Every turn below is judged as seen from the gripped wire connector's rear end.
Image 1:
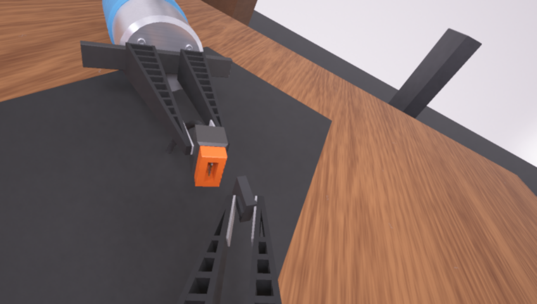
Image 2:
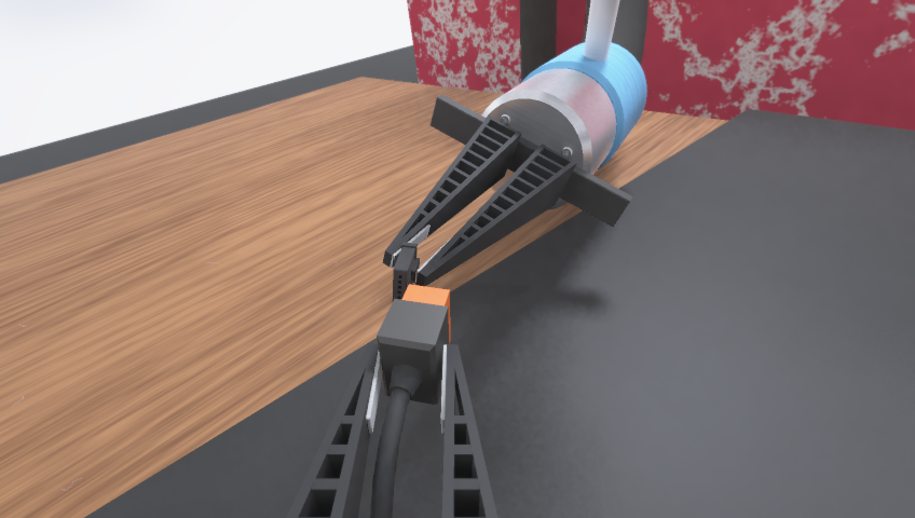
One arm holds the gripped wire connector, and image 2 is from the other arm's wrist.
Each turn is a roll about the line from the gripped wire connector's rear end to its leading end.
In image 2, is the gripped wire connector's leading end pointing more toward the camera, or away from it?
toward
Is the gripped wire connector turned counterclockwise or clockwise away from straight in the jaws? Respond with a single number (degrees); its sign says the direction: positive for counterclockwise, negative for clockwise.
-16
